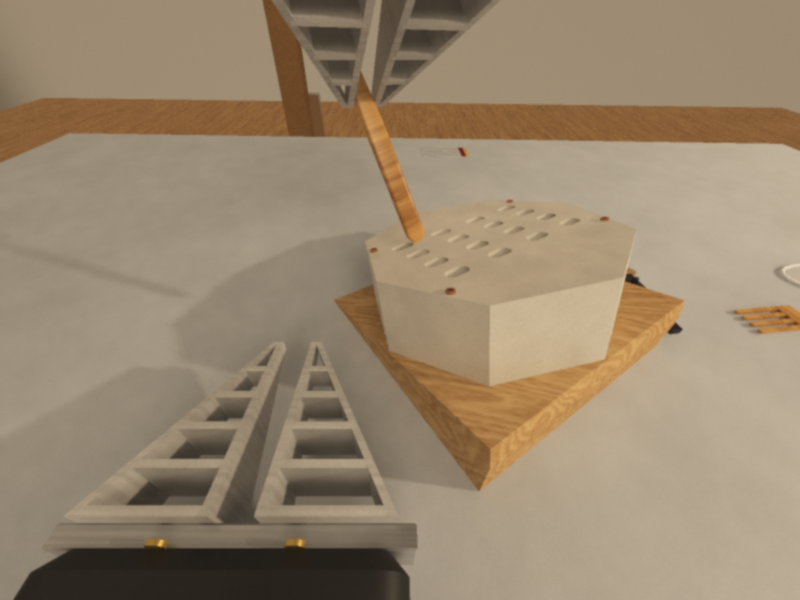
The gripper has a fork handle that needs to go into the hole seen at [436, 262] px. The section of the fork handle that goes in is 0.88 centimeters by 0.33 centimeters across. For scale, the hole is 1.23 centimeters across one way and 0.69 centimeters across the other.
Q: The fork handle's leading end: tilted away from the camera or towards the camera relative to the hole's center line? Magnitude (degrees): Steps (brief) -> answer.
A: If it were straight, the fork handle would be seen about 69° from end-on
It's seen about 80° from end-on
Its rear end leans 80 - 69 = 11° away from the camera, so its leading end points towards the camera
Answer: towards, 11°
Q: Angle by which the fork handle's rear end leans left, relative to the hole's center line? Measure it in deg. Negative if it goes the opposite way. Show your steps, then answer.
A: Leading end at x=418, y=241
50 mm back along its center line: x=375, y=128
If it were straight, that would be at x=405, y=118
The difference has a component of 33.1 px left
At about 2.52 px/mm, that's 33.1 / 2.52 = 13.1 mm
Its rear end leans asin(13.1 / 50) = 15° that way, so its leading end points right
Answer: 15
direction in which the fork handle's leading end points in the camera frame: [0.38, 0.88, 0.29]
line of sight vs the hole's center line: 65°
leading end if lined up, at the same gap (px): x=434, y=242
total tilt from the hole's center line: 19°
